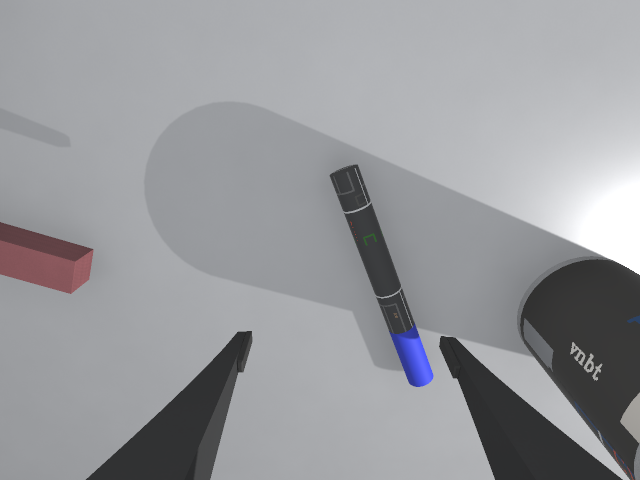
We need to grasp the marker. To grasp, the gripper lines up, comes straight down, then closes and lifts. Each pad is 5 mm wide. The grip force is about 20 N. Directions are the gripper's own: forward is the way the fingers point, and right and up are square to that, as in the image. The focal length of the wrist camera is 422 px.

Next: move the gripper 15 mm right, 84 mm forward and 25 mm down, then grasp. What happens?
It's held firmly, and lifts cleanly.
